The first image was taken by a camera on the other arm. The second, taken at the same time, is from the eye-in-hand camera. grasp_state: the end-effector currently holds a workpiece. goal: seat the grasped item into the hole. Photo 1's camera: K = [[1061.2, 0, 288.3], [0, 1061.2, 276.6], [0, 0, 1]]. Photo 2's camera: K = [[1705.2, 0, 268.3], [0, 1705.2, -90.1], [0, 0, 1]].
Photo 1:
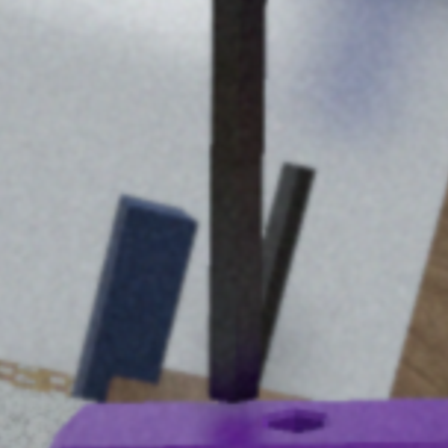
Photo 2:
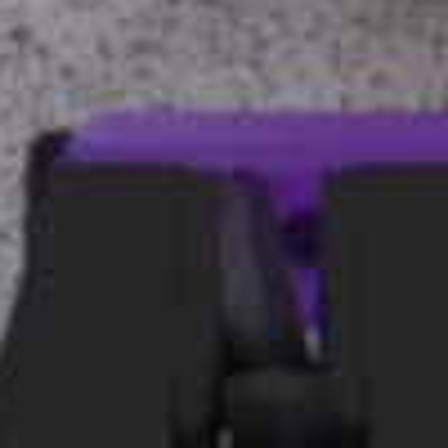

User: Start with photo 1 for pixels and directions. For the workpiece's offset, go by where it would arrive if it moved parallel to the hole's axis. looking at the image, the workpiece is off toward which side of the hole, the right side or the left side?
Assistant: the left side

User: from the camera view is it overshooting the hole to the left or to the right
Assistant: to the left

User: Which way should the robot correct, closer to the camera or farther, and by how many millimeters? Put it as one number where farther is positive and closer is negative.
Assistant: -4.0 mm
